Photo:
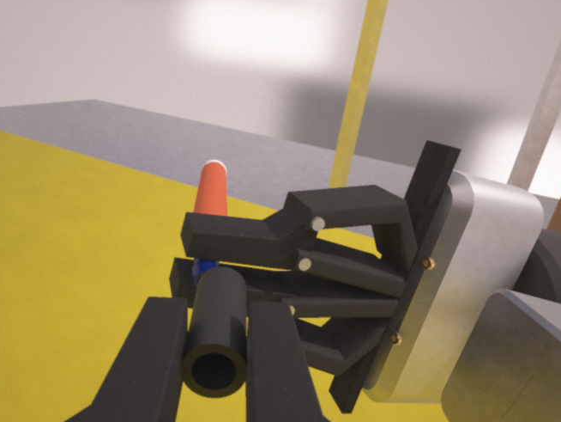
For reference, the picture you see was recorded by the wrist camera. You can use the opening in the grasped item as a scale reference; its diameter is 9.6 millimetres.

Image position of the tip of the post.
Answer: (204, 281)
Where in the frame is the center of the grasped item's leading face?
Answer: (221, 287)
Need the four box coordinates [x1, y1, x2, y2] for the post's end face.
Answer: [193, 271, 215, 291]
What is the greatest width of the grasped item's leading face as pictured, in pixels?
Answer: 48 px
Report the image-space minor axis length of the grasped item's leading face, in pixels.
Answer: 42 px
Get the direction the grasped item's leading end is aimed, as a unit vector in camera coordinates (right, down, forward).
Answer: [0.01, -0.29, 0.96]
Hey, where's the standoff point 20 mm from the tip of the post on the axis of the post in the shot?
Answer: (201, 320)
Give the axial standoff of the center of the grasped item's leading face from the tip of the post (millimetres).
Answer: 10.3 mm
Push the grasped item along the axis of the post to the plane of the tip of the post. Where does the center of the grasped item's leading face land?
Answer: (221, 270)
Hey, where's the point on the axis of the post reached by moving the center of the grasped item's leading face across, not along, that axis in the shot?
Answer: (203, 299)
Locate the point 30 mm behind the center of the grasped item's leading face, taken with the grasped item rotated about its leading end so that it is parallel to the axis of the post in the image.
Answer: (221, 364)
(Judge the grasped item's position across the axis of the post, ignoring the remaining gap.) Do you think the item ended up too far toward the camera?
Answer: Yes
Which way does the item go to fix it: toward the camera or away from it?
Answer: Away from the camera, 4.2 mm.
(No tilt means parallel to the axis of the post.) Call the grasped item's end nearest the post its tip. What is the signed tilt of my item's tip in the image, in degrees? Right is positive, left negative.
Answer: 3°
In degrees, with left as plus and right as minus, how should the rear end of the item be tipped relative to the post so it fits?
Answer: -3°
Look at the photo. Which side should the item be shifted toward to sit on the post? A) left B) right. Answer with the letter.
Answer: A
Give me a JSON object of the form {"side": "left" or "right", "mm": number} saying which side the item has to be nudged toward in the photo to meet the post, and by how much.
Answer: {"side": "left", "mm": 5.3}
